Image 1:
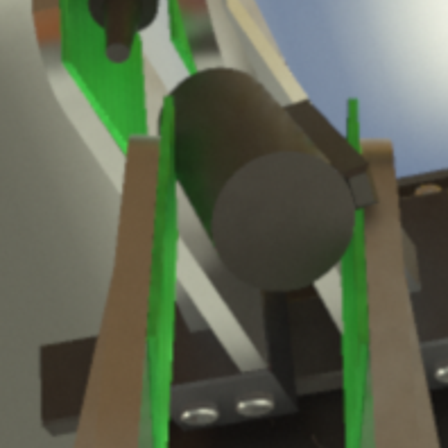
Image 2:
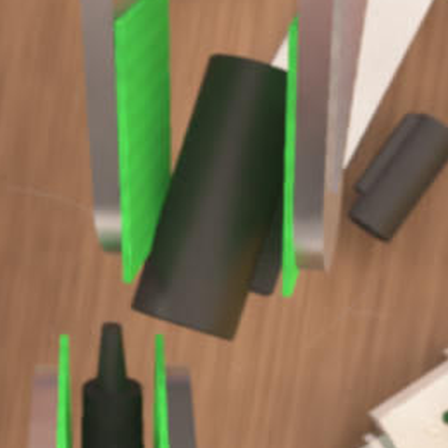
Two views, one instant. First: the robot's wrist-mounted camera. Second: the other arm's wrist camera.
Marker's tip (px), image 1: [117, 53]
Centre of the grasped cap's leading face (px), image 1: [217, 126]
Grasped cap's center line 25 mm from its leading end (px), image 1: [275, 209]
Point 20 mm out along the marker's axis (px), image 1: [101, 196]
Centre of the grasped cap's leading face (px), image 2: [181, 325]
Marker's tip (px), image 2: [111, 325]
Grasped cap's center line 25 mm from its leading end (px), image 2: [252, 100]
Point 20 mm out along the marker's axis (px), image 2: [110, 154]
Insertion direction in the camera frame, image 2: [0.01, 0.93, 0.36]
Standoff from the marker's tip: 3 mm
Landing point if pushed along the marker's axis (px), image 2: [181, 354]
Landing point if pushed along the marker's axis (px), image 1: [217, 103]
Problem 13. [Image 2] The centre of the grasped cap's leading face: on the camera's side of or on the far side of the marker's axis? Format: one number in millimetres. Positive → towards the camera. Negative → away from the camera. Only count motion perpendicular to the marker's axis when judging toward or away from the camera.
+8
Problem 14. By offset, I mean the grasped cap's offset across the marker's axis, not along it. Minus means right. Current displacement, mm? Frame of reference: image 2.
-8 mm
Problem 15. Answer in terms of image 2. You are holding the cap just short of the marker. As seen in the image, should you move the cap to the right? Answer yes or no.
No
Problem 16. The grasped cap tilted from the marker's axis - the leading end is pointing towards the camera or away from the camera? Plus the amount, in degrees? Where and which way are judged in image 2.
Towards, 20 degrees
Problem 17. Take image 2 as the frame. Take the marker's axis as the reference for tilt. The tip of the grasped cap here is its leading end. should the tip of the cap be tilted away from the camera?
yes
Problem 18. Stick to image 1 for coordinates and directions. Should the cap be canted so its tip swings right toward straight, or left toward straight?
Right
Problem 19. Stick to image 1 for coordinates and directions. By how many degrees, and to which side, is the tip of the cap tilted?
10° to the left
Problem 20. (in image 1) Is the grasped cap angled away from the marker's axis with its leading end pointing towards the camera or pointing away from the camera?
Away
